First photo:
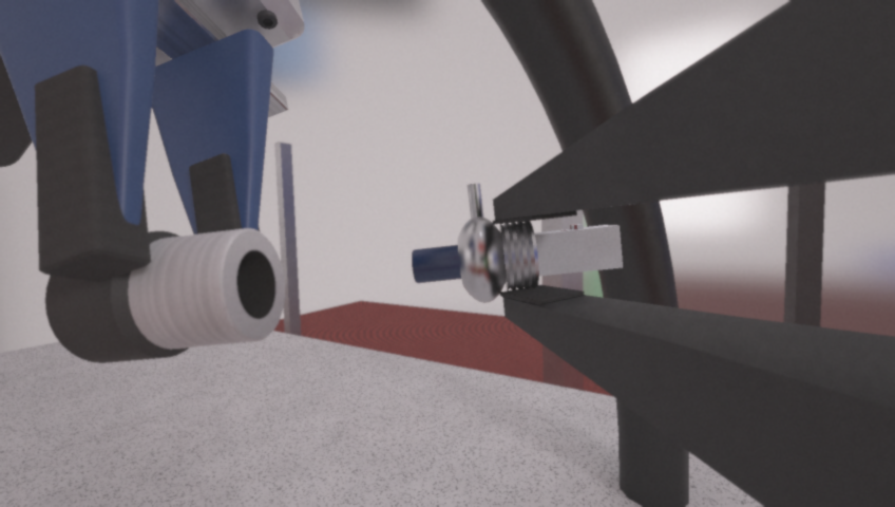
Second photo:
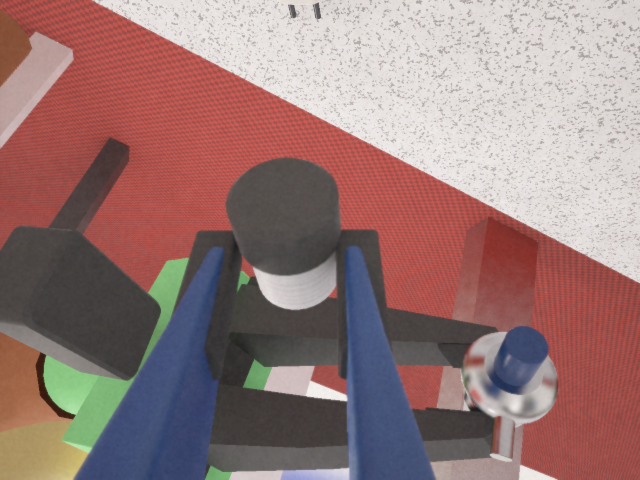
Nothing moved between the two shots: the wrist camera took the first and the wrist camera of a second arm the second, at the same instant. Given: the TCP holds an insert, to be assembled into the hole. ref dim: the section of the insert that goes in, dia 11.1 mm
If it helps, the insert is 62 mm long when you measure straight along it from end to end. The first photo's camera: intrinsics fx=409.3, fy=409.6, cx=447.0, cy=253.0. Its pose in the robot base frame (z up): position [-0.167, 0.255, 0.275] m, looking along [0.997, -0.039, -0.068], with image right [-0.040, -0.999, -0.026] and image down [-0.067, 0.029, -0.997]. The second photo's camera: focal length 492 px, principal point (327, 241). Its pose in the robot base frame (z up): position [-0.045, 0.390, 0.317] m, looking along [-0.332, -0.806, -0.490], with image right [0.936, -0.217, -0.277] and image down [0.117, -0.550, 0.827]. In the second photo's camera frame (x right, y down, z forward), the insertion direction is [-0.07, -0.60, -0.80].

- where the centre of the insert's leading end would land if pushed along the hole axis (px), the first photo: (359, 272)
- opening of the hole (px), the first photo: (257, 284)
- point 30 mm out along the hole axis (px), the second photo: (310, 328)
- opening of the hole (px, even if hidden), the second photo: (298, 274)
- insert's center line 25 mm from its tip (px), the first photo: (492, 258)
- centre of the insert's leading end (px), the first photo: (414, 266)
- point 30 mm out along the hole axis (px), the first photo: (420, 267)
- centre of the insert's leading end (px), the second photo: (526, 344)
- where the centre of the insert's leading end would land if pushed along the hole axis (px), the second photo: (546, 310)
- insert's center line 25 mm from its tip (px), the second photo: (506, 380)
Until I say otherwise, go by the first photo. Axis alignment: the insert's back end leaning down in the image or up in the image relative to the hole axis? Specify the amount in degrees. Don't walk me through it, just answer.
0°
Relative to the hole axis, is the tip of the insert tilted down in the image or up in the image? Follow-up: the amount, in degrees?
0°
